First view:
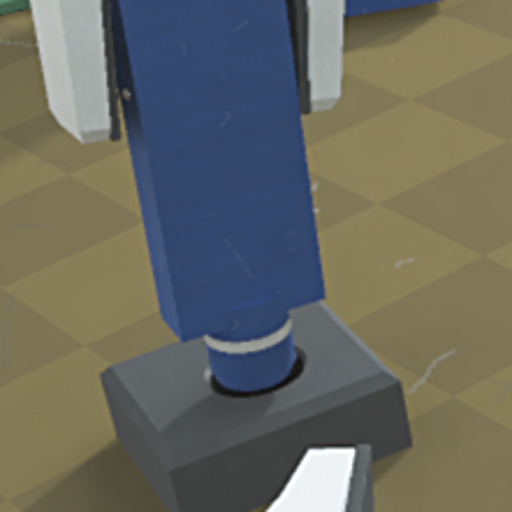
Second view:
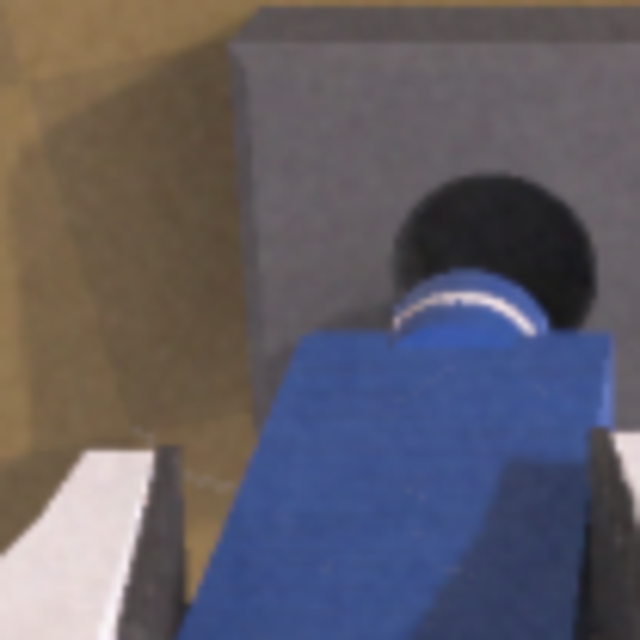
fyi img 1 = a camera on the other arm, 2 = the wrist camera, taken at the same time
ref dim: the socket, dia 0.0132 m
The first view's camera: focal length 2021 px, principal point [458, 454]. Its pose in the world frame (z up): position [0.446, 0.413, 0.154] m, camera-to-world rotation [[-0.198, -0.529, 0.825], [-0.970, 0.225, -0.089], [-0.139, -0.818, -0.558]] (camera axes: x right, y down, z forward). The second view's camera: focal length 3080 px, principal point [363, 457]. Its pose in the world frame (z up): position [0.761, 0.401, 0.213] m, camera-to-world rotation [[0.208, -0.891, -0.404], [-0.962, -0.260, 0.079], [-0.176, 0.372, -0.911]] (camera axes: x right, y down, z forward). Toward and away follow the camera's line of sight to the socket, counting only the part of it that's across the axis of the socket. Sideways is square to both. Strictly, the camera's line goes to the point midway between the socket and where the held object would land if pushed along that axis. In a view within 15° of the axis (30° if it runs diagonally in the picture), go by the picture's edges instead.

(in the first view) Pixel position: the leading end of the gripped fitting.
[254, 371]
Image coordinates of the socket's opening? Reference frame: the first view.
[255, 368]
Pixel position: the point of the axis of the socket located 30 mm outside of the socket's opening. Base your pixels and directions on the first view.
[210, 173]
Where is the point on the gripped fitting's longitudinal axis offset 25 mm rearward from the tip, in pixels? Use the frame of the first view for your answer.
[226, 203]
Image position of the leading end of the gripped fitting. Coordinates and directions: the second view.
[470, 342]
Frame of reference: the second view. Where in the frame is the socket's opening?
[494, 272]
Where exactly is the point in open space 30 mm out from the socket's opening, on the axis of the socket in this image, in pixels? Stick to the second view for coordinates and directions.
[425, 429]
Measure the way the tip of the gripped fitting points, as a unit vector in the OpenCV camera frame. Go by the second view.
[0.12, -0.37, 0.92]
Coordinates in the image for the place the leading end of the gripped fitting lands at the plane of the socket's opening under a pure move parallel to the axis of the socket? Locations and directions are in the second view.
[475, 331]
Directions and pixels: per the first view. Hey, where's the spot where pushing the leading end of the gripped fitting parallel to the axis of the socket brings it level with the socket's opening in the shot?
[257, 385]
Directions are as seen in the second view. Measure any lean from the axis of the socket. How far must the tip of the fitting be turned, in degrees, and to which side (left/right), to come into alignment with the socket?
3 degrees, right
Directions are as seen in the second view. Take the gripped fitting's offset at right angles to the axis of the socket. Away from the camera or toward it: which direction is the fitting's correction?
Toward the camera.
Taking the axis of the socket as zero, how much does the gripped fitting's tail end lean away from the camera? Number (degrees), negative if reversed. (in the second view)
-1
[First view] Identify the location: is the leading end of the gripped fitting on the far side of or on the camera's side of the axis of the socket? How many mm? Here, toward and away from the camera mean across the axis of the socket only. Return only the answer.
5 mm to the camera's side
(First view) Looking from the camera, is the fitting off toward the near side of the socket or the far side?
Near side
